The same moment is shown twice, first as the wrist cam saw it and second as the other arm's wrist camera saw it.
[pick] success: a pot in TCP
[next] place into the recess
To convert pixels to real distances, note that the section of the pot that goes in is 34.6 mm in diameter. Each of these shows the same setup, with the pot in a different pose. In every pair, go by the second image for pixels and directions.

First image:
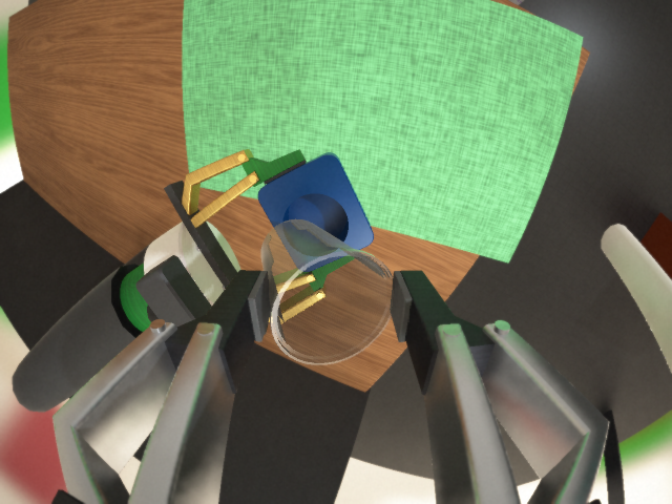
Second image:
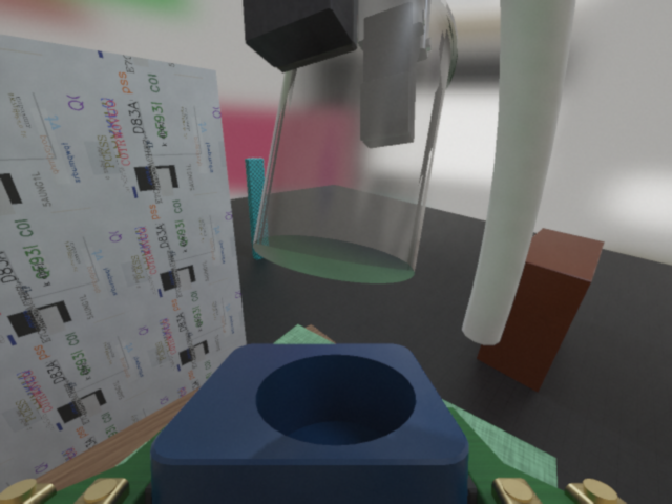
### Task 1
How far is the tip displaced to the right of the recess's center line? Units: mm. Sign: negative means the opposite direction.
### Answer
-1

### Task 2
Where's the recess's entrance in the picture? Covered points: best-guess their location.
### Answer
(335, 387)

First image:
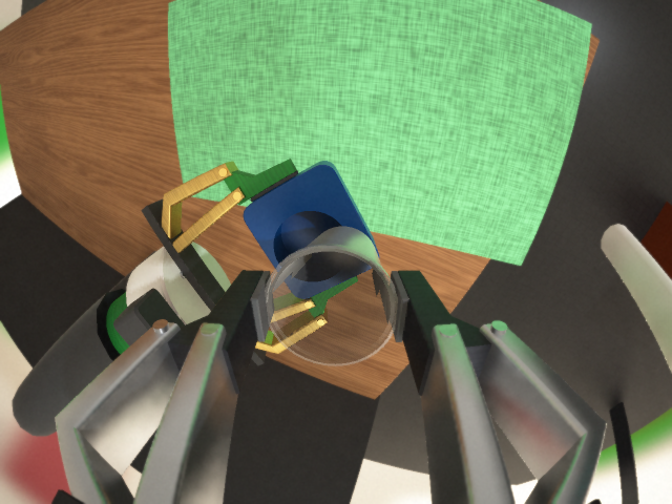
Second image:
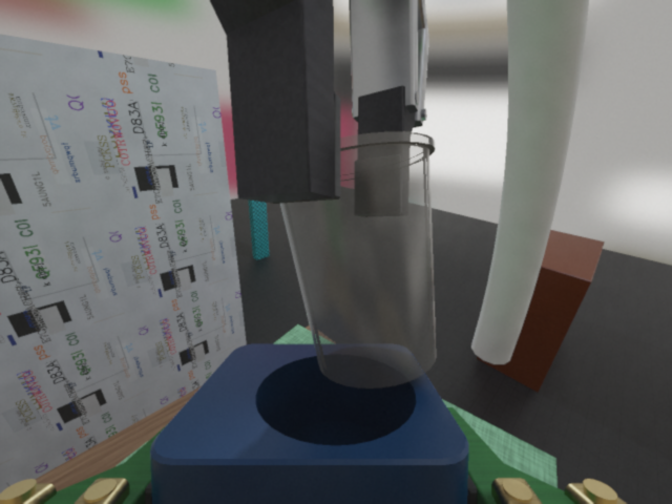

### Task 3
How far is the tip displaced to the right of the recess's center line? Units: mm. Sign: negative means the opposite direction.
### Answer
+11

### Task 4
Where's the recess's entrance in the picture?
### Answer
(335, 387)

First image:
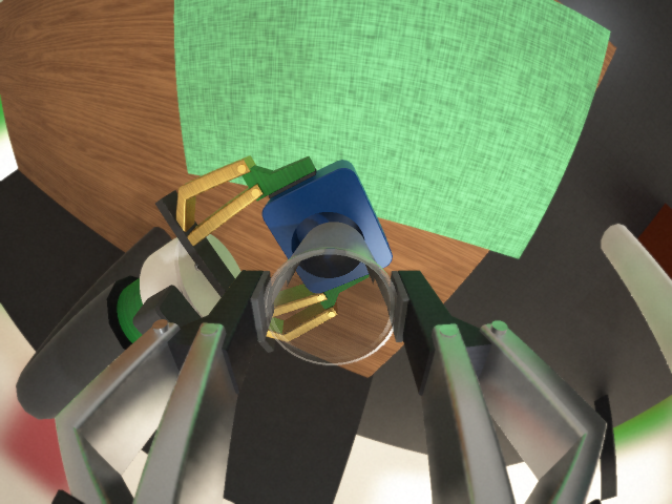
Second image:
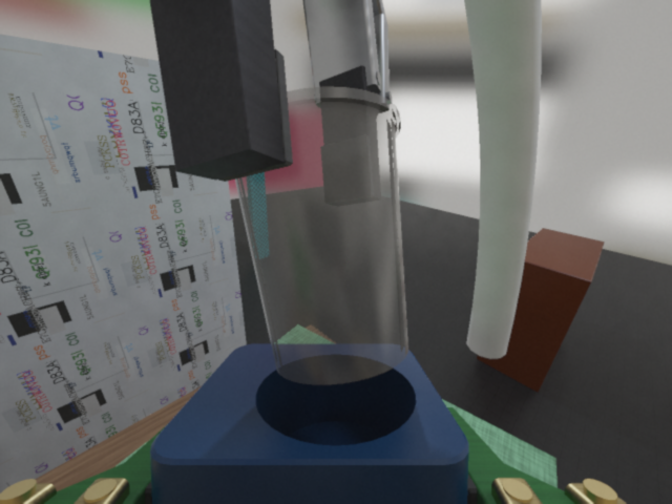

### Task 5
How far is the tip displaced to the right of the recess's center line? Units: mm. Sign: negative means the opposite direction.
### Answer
+2

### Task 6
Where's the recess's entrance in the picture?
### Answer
(335, 387)

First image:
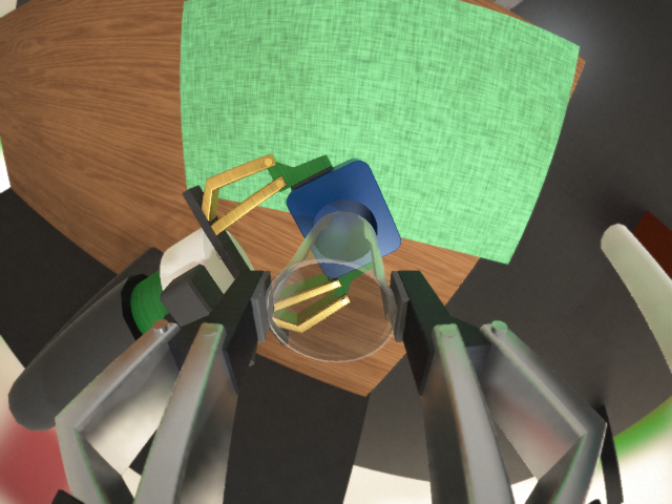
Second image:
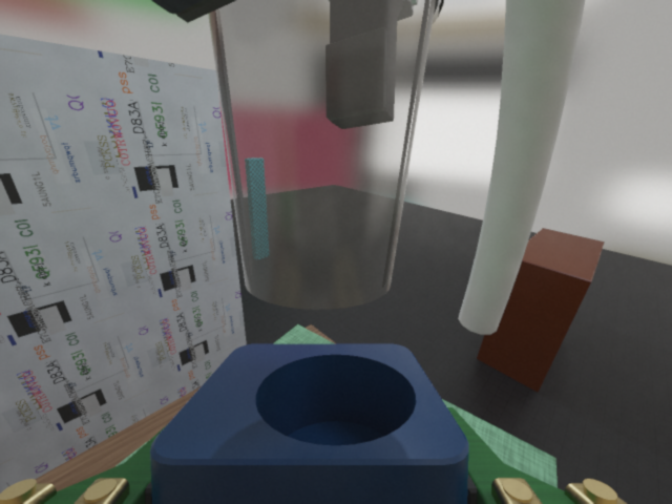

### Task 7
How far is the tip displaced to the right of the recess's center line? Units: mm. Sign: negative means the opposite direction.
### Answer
-4

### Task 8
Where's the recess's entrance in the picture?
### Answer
(335, 387)
